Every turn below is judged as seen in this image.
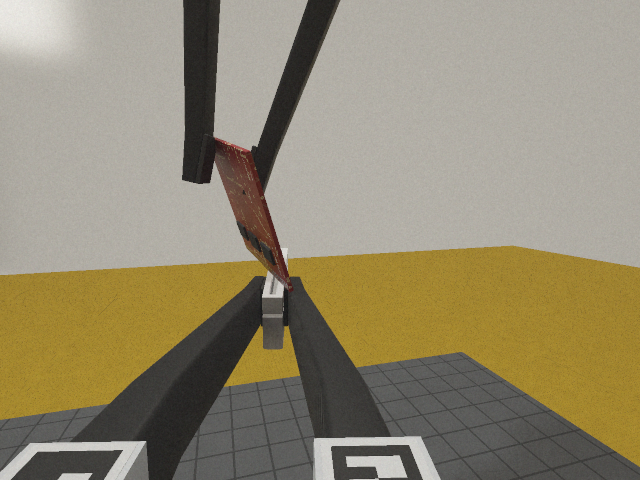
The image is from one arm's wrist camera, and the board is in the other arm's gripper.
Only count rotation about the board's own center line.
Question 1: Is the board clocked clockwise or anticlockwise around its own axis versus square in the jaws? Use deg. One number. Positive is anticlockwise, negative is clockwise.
33
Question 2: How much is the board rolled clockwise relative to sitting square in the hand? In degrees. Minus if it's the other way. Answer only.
-33
